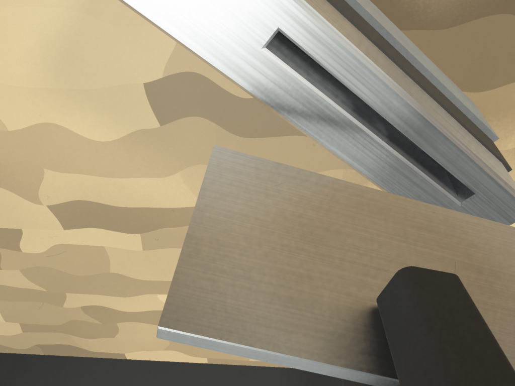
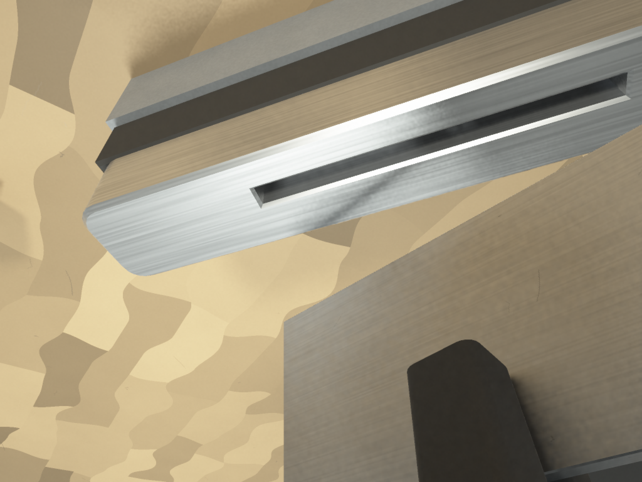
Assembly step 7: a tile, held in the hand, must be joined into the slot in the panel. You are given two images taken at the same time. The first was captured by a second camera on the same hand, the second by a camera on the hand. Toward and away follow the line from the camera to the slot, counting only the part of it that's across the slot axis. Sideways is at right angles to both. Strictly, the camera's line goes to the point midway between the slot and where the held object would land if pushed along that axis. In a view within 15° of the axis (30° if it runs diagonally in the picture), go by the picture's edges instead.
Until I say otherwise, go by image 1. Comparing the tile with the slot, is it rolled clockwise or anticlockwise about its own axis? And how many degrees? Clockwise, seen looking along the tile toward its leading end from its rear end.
23 deg anticlockwise
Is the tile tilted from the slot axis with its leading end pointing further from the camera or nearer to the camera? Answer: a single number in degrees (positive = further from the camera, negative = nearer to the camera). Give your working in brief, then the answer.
Leading end at (377, 196)
10 mm back along its center line: (381, 235)
If it were straight, that would be at (386, 232)
The difference has a component of 1.6 px further from the camera
At about 3.5 px/mm, that's 1.6 / 3.5 = 0.5 mm
Its rear end leans asin(0.5 / 10) = 3° that way, so its leading end points nearer to the camera
Final answer: -3
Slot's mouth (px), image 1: (384, 131)
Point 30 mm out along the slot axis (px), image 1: (415, 222)
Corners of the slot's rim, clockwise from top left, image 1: (278, 31), (476, 195), (461, 204), (265, 48)
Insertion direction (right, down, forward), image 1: [0.05, -0.68, 0.74]
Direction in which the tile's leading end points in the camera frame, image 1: [0.12, -0.73, 0.67]
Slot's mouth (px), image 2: (427, 146)
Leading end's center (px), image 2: (439, 243)
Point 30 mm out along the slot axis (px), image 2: (465, 260)
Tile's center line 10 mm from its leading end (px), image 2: (453, 294)
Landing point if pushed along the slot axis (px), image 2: (418, 169)
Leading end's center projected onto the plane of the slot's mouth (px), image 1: (362, 137)
